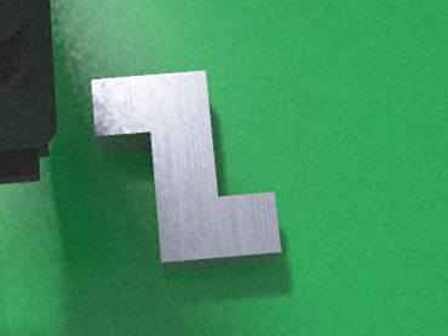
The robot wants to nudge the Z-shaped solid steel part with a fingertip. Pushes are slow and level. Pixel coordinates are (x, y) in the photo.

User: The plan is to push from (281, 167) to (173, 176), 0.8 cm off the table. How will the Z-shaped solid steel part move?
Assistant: It slides along with almost no turn.
